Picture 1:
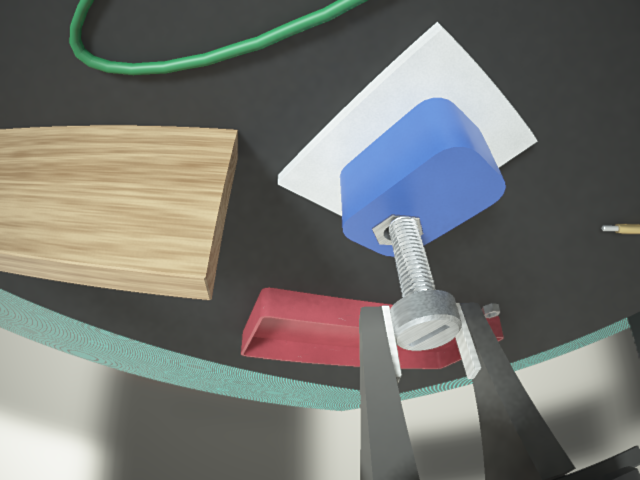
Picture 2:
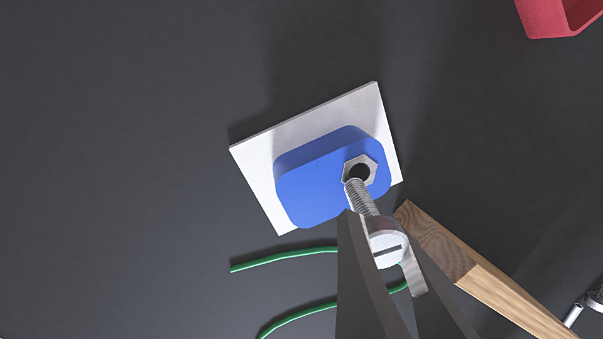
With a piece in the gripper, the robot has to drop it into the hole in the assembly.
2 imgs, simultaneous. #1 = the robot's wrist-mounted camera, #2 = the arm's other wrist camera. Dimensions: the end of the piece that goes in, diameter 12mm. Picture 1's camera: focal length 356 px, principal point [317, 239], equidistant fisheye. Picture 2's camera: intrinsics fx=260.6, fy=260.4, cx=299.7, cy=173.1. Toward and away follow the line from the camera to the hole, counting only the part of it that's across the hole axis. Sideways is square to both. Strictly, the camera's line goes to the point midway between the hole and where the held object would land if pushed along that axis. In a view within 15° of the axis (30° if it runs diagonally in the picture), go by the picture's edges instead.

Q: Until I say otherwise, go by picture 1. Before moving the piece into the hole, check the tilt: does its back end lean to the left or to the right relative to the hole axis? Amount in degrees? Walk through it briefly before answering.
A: Leading end at [402, 226]
30 mm back along its center line: [417, 286]
If it were straight, that would be at [413, 293]
The difference has a component of 4.6 px to the right
At about 2.81 px/mm, that's 4.6 / 2.81 = 1.6 mm
Its back end leans asin(1.6 / 30) = 3° that way, so its leading end points to the left
So: 3° right
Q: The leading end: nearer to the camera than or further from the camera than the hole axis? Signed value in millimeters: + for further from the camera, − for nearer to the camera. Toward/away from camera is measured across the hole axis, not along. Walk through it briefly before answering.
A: Picture 1: leading end at [402, 226], hole at [398, 232]
Picture 2: leading end at [353, 185], hole at [359, 173]
Let g be the gap along the axis, d the offset away from picture 1's camera, and s the offset to the right in picture 1
s ≈ 2.2 mm
In picture 1 it looks -2.1 mm out along the axis: 0.82 g + 0.57 d - 0.01 s = -2.1
In picture 2 it looks 3.2 mm out along the axis: 0.53 g - 0.48 d - 0.7 s = 3.2
Solving: g = 2.4 mm, d = -7.2 mm
So: -7.2
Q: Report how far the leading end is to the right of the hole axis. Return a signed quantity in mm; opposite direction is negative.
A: 2.2
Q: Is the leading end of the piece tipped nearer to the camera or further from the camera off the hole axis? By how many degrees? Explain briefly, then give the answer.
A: If it were straight, the piece would be seen about 54° from end-on
It's seen about 46° from end-on
Its back end leans 54 - 46 = 8° nearer to the camera, so its leading end points further from the camera
So: 8° further
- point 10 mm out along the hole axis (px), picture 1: [401, 252]
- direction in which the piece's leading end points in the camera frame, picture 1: [-0.02, -0.73, 0.69]
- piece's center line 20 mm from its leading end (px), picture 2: [363, 207]
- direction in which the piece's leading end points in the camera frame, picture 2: [-0.07, -0.51, 0.86]
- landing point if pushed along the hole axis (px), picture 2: [352, 184]
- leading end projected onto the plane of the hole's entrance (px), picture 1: [401, 221]
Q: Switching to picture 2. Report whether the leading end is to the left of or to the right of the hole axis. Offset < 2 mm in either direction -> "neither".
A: left
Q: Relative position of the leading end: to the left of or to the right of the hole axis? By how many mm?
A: 7.1 mm left
